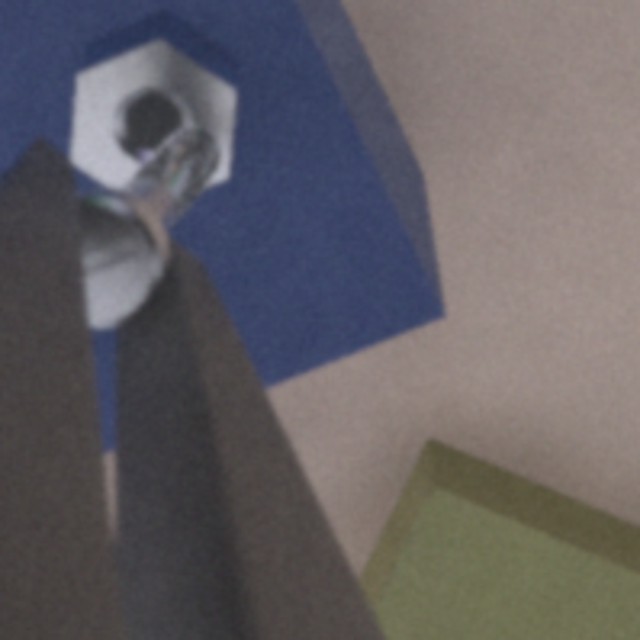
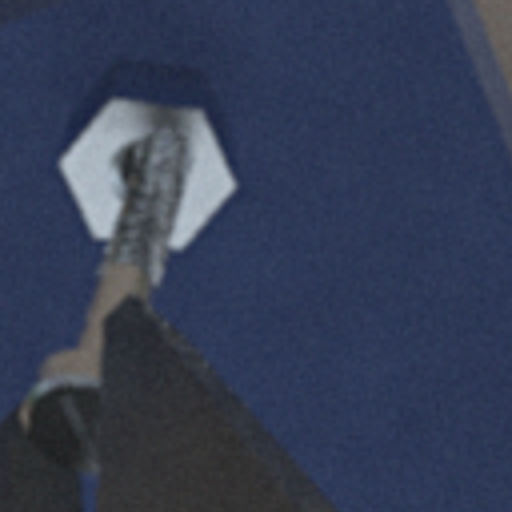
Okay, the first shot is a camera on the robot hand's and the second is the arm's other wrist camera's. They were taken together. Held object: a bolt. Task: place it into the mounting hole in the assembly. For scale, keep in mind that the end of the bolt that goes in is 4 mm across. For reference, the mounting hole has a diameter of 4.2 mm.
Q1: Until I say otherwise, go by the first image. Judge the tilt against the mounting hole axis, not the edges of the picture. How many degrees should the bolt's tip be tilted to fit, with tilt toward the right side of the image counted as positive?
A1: -10°

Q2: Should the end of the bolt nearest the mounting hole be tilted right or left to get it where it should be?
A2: left

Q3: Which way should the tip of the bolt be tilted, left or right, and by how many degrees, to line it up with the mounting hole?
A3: Left, 10 degrees

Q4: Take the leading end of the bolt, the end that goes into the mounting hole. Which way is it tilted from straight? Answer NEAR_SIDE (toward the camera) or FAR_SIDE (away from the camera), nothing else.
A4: FAR_SIDE

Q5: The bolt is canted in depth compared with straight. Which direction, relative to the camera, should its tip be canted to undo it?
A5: Toward the camera

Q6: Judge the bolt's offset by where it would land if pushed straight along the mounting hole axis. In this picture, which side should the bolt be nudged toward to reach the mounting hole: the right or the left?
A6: It should be nudged toward the left.

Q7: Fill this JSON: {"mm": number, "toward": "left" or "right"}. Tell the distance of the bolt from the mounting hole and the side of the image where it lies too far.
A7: {"mm": 3.1, "toward": "right"}

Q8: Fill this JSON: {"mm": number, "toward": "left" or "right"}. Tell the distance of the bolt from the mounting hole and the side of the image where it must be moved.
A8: {"mm": 3.1, "toward": "left"}

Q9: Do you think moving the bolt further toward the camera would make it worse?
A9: No

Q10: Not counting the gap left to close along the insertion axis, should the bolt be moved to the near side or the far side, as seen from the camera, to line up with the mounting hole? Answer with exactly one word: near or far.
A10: near
